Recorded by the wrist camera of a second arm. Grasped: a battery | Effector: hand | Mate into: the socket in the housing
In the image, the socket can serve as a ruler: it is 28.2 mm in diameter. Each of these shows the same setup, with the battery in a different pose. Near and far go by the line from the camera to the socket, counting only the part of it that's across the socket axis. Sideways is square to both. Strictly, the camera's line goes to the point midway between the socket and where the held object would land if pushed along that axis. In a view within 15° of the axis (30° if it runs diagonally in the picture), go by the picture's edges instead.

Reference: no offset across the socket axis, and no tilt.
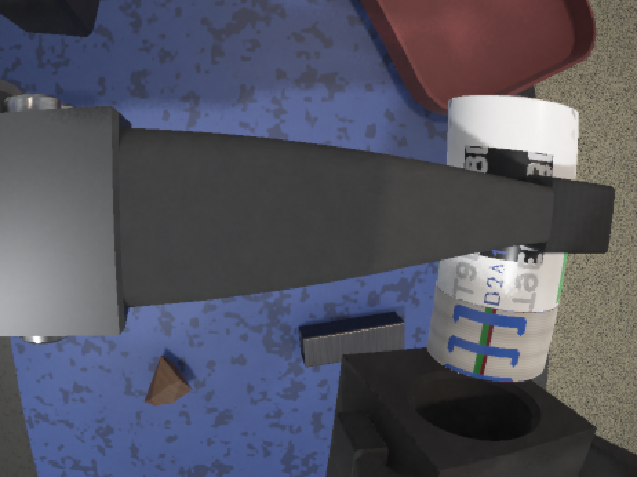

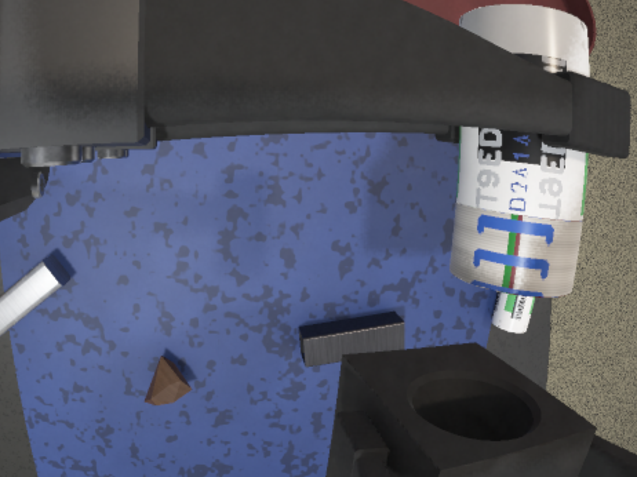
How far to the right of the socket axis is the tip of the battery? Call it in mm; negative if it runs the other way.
2.3
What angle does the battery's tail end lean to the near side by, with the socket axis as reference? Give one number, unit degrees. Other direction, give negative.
0.0
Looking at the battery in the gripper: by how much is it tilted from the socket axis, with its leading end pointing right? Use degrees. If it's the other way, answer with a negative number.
0.0
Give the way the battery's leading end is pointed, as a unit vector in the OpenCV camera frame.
[-0.01, 0.97, 0.26]

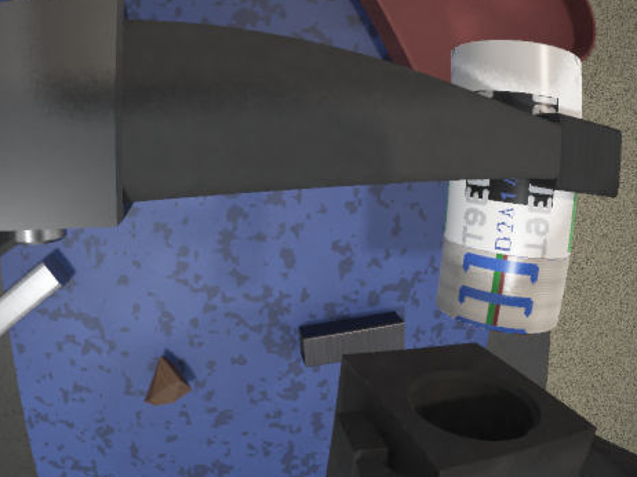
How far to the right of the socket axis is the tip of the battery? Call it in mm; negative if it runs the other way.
0.5
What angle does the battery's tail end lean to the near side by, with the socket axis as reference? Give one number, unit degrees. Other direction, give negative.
0.1
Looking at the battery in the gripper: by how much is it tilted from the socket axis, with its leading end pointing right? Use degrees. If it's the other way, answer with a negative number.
-0.1
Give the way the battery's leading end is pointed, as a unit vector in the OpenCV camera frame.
[-0.01, 0.96, 0.26]

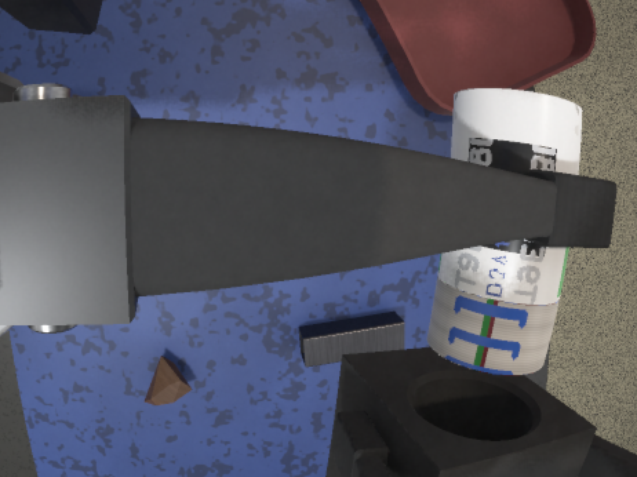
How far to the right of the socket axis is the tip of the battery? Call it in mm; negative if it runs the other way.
-0.3
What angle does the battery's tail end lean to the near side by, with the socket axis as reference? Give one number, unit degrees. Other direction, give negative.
-1.2
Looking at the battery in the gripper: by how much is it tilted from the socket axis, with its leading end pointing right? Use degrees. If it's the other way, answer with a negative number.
-1.4
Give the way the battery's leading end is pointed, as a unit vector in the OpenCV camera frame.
[-0.04, 0.97, 0.26]

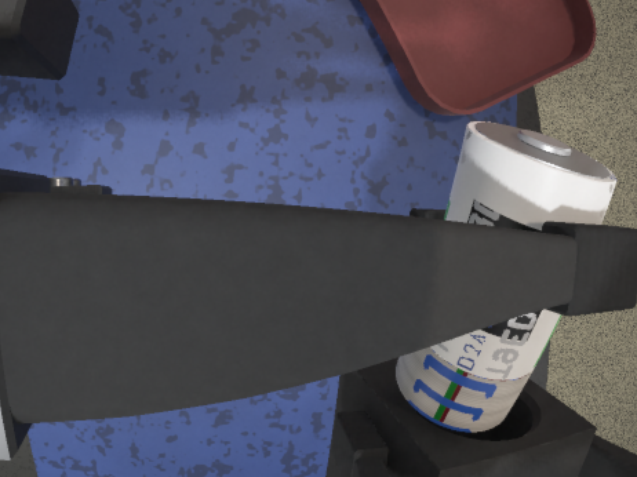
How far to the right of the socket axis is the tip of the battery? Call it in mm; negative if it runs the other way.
-5.3
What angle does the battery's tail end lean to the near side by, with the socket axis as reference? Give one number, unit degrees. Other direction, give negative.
13.9
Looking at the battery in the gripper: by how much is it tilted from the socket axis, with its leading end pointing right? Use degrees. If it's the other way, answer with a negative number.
-11.6
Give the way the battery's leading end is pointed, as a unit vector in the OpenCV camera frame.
[-0.04, 0.84, 0.54]

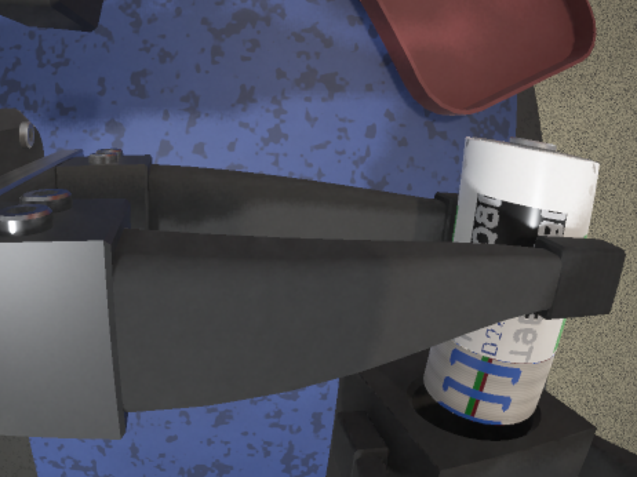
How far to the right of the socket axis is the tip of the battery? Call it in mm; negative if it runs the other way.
0.5
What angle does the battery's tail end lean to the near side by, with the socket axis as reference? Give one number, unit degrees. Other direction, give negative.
4.0
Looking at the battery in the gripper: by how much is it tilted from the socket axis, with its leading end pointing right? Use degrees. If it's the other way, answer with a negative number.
-3.9
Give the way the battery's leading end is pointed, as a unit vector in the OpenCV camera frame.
[-0.02, 0.94, 0.35]

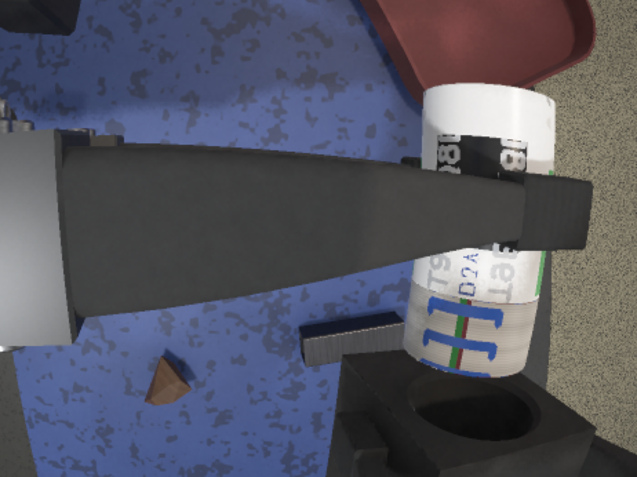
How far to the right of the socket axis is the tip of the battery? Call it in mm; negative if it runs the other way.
-4.6
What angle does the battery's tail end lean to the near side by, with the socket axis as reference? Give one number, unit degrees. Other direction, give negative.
-2.7
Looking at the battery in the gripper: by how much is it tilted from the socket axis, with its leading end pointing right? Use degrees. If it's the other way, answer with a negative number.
0.3
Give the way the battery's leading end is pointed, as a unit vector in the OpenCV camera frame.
[-0.03, 0.98, 0.22]

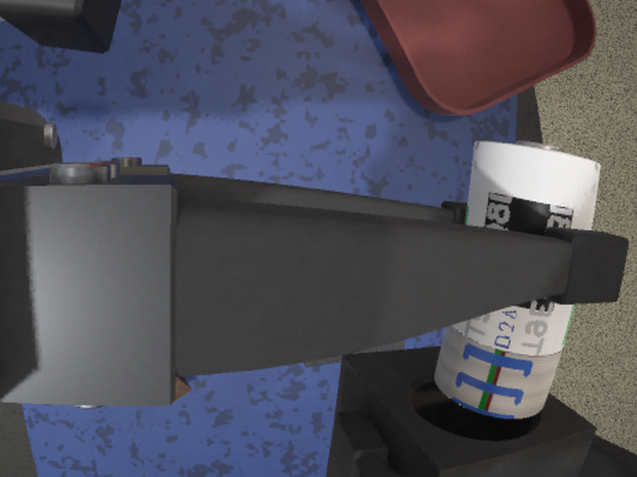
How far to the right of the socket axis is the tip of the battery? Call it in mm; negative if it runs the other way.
2.5
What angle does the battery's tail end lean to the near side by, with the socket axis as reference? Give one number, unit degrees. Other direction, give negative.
0.0
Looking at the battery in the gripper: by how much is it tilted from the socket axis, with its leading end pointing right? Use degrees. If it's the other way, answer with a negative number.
-3.1
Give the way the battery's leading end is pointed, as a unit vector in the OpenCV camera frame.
[-0.05, 0.96, 0.29]
